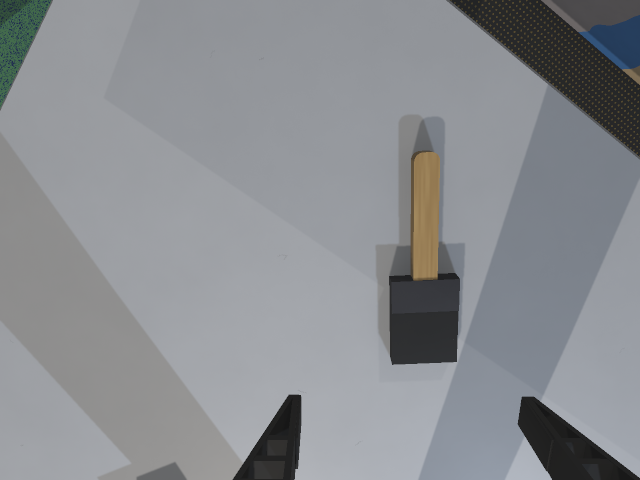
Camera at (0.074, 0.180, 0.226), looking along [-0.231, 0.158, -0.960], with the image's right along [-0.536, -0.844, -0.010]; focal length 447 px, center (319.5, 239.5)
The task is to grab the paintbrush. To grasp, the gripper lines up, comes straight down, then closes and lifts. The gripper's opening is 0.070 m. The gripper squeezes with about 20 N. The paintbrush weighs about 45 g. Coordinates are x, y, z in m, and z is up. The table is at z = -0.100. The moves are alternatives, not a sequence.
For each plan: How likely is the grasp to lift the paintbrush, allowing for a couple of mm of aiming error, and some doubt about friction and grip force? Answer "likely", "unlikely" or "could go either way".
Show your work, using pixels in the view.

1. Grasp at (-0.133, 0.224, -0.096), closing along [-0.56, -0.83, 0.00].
Open fingertips: (372, 362) and (457, 364)
Their height above the table: 0.004 m
Way in: clear.
The fingers overlap it by 0.008 m from their tips.
They meet a corner or a slope.
That's too steep for friction to hold.
Answer: unlikely

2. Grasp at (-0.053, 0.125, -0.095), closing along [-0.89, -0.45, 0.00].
Open fingertips: (440, 196) and (517, 243)
Their height above the table: 0.005 m
Way in: a finger hits the paintbrush at (438, 203).
Answer: unlikely

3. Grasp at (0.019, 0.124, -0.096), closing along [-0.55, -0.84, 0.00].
Open fingertips: (383, 134) and (483, 136)
Their height above the table: 0.004 m
Way in: clear.
Between the pads: nothing. They close 0.005 m to the side of it.
Answer: unlikely

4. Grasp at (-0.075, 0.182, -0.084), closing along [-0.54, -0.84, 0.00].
Open fingertips: (382, 287) and (476, 288)
Their height above the table: 0.016 m
Way in: clear.
Between the pads: nothing. They close 0.003 m short of it.
Answer: unlikely

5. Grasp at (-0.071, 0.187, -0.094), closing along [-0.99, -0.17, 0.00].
Open fingertips: (388, 249) and (445, 312)
Their height above the table: 0.006 m
Way in: a finger hits the paintbrush at (442, 320).
Answer: unlikely
